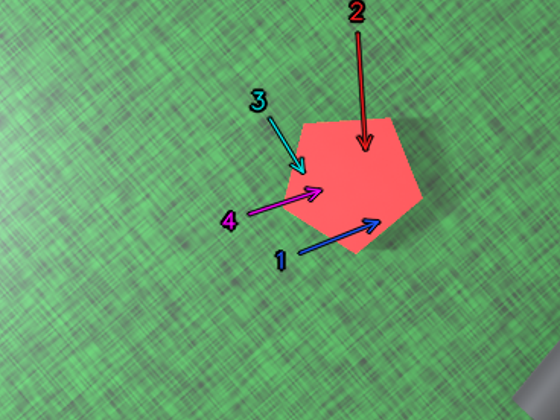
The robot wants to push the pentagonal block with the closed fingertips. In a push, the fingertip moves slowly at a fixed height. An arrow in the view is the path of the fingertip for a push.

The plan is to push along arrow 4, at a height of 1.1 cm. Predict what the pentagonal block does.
It slides along with almost no turn.

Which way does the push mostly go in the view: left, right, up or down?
right
